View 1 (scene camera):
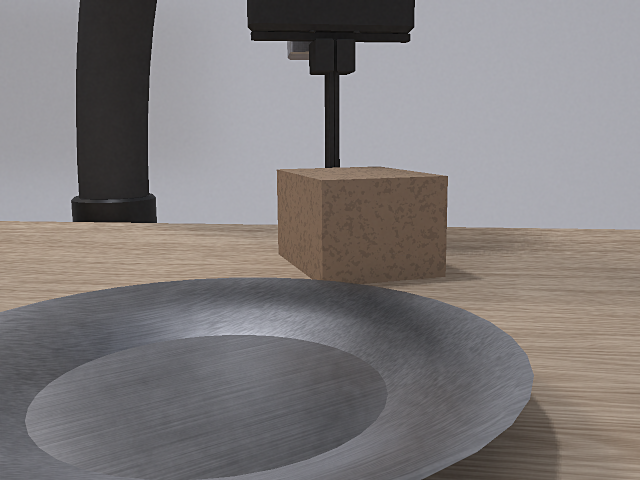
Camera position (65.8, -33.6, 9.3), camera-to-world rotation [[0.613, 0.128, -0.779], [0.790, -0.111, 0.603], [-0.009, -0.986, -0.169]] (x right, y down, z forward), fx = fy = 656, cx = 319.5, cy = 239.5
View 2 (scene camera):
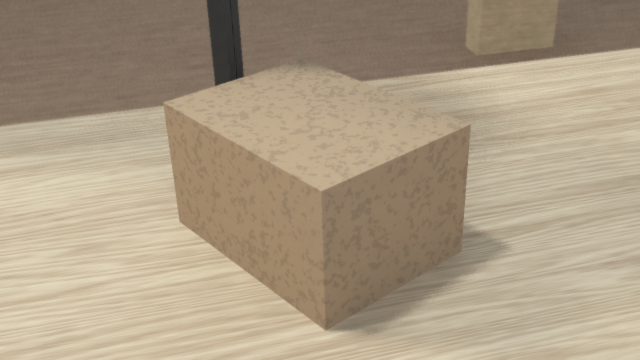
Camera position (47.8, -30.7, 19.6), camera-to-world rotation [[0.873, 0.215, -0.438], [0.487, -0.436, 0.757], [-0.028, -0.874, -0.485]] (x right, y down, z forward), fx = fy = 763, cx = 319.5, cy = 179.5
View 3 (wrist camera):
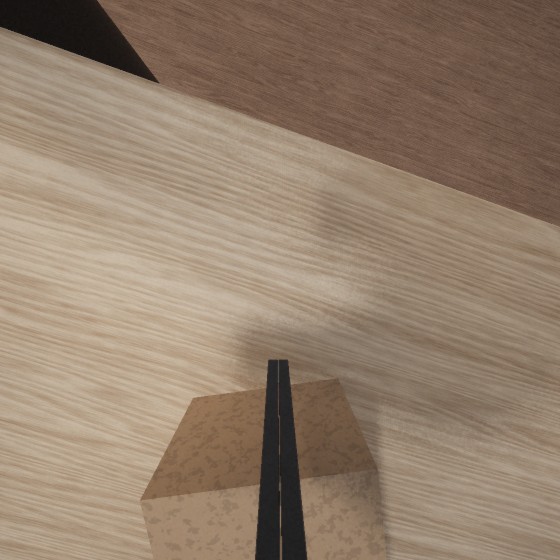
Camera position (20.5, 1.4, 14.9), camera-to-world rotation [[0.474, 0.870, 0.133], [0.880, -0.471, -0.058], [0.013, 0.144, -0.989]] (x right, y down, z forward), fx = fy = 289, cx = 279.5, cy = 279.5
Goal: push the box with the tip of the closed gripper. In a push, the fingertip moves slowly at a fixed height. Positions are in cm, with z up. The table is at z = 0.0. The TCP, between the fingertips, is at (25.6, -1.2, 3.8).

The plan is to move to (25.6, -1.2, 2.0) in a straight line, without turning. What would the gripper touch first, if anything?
Nothing
